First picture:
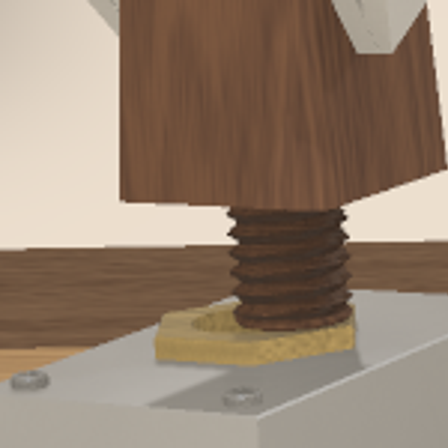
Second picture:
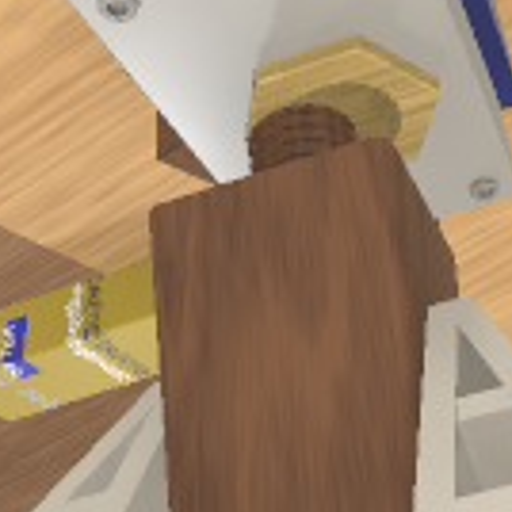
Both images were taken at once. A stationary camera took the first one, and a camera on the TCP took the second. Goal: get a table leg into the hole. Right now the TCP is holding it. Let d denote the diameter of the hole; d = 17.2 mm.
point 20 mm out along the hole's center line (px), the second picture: (356, 239)

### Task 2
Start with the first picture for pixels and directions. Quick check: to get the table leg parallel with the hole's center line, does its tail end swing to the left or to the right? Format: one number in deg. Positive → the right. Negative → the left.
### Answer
0
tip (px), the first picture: (293, 319)
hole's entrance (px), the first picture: (255, 319)
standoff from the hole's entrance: 0.4 mm
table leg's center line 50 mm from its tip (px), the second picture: (334, 474)

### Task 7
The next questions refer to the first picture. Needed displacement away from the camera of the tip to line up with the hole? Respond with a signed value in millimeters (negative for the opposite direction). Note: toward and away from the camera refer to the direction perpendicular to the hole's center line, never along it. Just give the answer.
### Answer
3.4
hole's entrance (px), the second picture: (342, 124)
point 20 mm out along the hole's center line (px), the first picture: (245, 166)
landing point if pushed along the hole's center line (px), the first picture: (293, 322)
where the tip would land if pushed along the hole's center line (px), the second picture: (303, 136)
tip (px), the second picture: (303, 138)

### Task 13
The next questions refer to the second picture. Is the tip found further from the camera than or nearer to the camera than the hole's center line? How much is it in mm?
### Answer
further, 1.7 mm

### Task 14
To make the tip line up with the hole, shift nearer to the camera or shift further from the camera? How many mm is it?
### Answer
nearer, 1.7 mm
